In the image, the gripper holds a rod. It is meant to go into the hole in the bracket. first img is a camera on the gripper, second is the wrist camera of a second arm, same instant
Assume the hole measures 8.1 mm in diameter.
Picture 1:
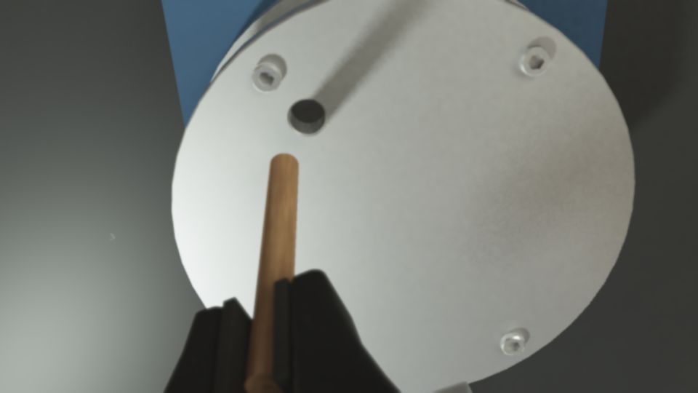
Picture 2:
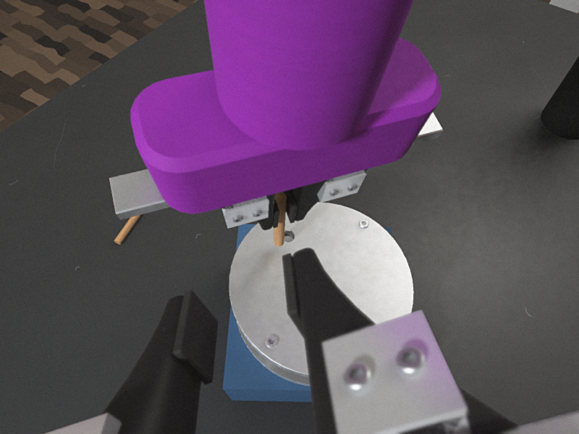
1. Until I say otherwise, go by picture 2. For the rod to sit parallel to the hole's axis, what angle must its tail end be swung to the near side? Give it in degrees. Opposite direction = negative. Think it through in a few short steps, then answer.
If it were straight, the rod would be seen about 28° from end-on
It's seen about 20° from end-on
Its tail end leans 28 - 20 = 8° to the near side, so its tip points to the far side
=> -8
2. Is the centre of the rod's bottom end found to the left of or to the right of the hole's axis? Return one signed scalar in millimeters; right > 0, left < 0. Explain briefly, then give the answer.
Tip at [278, 241], hole at [287, 235]
Gap along the axis ≈ 7.2 mm
Pushed straight in, it lands at [278, 246]
Its miss has a component of 8.6 px left
Scale that way ≈ 1.56 px/mm
Offset = 8.6 / 1.56 = 5.5 mm
=> -5.5
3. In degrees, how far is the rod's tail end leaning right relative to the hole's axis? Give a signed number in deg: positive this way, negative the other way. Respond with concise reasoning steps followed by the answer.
Tip at [278, 241]
50 mm back along its center line: [279, 206]
If it were straight, that would be at [279, 195]
The difference has a component of 0.9 px right
At about 1.98 px/mm, that's 0.9 / 1.98 = 0.5 mm
Its tail end leans asin(0.5 / 50) = 1° that way, so its tip points left
=> 1
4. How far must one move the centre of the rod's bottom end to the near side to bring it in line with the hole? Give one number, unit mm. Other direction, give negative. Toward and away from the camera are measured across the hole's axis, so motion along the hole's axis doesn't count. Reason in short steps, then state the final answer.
Picture 2: tip at [278, 241], hole at [287, 235]
Picture 1: tip at [284, 165], hole at [307, 117]
Let g be the gap along the axis, d the offset away from picture 2's camera, and s the offset to the right in picture 2
s ≈ -5.5 mm
In picture 2 it looks -3.8 mm out along the axis: 0.48 g + 0.88 d + 0.02 s = -3.8
In picture 1 it looks 10.8 mm out along the axis: 0.35 g - 0.92 d - 0.16 s = 10.8
Solving: g = 7.1 mm, d = -8.1 mm
=> -8.1
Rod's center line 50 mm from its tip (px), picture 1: [271, 335]
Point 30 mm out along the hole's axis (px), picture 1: [302, 175]
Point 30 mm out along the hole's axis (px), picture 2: [288, 211]
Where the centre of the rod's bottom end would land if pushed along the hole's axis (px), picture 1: [286, 152]
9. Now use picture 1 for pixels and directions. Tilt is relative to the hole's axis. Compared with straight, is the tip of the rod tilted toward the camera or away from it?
The tip is tilted 7° toward the camera.
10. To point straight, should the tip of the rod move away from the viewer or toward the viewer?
away
